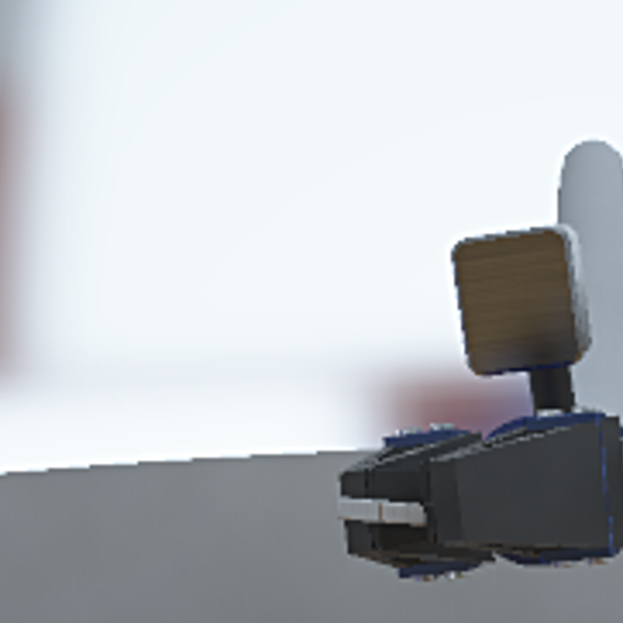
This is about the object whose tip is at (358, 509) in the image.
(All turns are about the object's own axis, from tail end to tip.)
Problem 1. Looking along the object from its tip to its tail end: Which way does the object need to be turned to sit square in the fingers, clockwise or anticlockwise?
anticlockwise
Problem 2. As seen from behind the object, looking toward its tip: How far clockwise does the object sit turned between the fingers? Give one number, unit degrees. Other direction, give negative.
-11
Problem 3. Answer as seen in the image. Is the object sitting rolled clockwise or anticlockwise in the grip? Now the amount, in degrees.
clockwise, 11°
